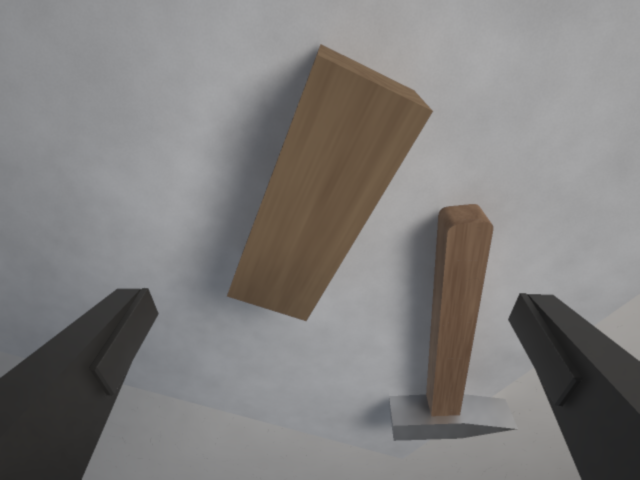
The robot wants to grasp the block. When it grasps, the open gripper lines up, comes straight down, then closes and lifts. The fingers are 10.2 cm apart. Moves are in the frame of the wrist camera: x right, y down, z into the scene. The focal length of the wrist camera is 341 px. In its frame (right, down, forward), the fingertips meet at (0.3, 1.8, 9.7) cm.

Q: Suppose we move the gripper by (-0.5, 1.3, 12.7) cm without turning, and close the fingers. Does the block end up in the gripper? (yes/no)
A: no
